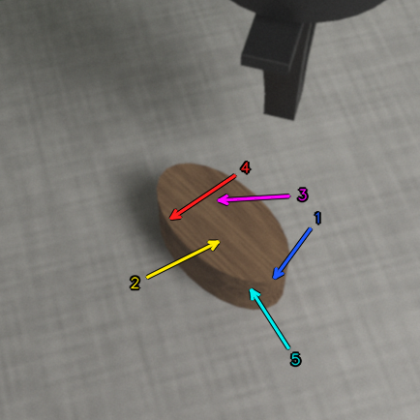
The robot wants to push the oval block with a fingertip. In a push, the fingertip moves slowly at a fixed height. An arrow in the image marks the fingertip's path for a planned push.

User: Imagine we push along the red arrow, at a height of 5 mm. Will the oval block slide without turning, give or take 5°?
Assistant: No.
